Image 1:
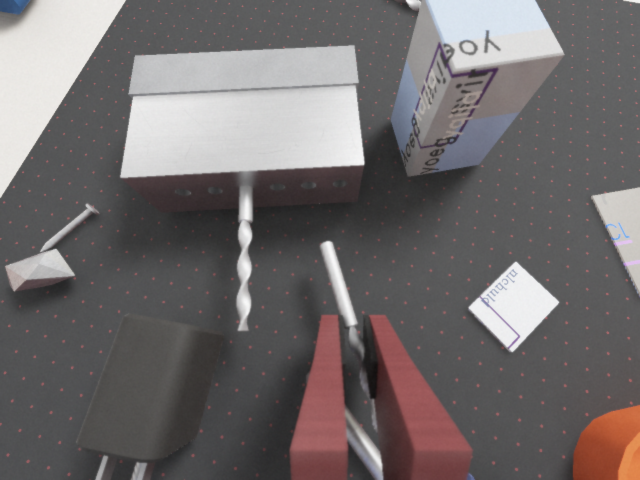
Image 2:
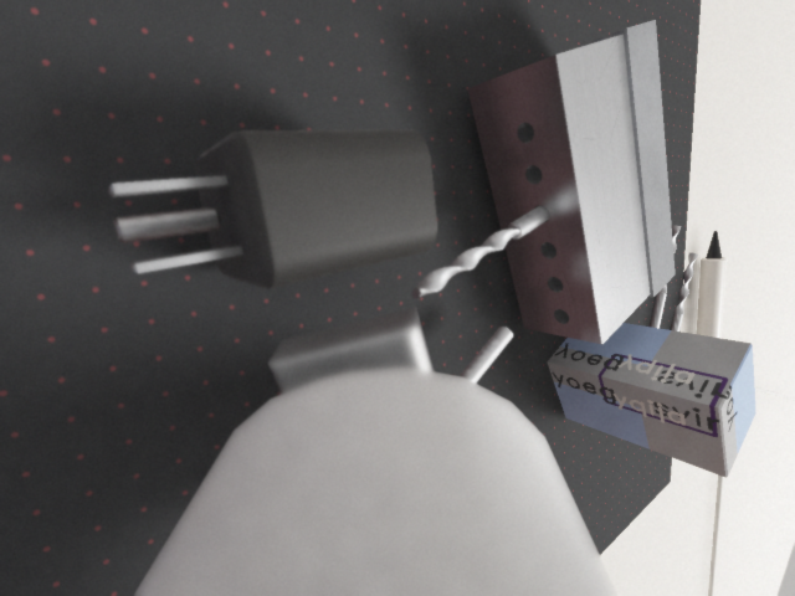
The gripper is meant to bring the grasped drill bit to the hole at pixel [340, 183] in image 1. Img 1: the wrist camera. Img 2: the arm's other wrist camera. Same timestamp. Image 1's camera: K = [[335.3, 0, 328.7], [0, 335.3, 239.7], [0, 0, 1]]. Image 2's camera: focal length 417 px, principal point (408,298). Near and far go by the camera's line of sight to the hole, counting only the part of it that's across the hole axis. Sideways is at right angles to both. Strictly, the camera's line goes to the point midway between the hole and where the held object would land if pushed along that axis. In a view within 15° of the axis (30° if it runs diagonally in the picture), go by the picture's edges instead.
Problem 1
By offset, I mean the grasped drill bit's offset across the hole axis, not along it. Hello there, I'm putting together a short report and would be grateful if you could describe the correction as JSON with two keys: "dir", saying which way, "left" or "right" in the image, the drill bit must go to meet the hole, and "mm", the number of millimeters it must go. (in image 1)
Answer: {"dir": "right", "mm": 7.7}
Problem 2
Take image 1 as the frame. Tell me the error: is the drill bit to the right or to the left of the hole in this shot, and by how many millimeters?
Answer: To the left, 7.7 millimeters
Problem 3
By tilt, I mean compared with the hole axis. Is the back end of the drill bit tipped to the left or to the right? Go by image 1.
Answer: right
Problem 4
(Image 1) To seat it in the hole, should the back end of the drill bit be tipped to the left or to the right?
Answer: left
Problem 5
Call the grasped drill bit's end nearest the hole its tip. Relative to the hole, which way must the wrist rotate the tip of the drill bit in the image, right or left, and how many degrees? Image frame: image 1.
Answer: Right, 13 degrees
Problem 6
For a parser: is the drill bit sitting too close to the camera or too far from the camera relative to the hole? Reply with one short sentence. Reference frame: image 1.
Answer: It is too far from the camera.
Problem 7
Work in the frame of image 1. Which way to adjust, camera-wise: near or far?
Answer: Near.
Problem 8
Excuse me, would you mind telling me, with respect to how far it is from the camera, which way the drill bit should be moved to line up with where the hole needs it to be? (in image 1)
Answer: Nearer the camera
